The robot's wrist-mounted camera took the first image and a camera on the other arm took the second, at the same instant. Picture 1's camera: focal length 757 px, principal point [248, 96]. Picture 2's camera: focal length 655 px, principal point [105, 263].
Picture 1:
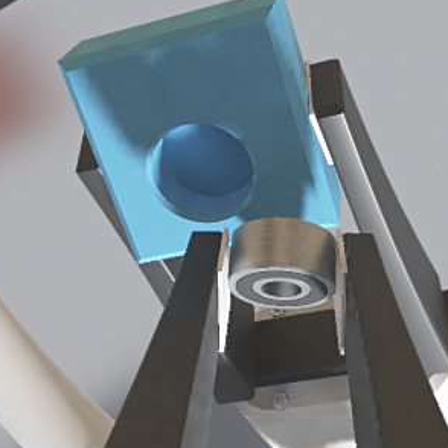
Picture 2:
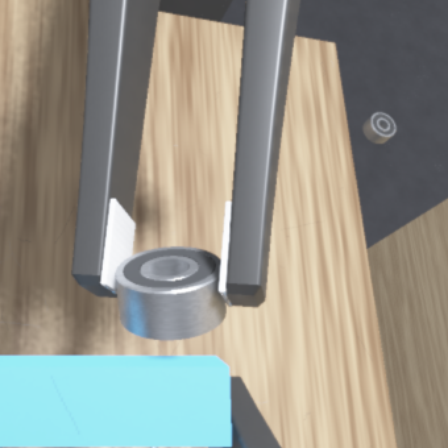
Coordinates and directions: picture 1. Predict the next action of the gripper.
Swing the gripped item's rear end 11° to the left and 31° nearer to the camera, pivoting on its leading end. Move the gripped item 19.1 mm to the left and 4.7 mm nearer to the camera. Then slide it straight in.
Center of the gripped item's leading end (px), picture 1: [283, 241]
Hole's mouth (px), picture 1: [201, 173]
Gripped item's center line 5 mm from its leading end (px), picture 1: [282, 266]
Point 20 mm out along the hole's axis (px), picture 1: [179, 225]
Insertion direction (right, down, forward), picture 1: [0.14, -0.36, 0.92]
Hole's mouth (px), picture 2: [100, 356]
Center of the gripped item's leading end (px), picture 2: [172, 313]
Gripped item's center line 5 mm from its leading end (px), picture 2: [170, 289]
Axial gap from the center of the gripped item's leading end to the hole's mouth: 8.0 mm
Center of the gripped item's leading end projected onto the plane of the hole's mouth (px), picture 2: [173, 355]
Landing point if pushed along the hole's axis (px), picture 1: [287, 220]
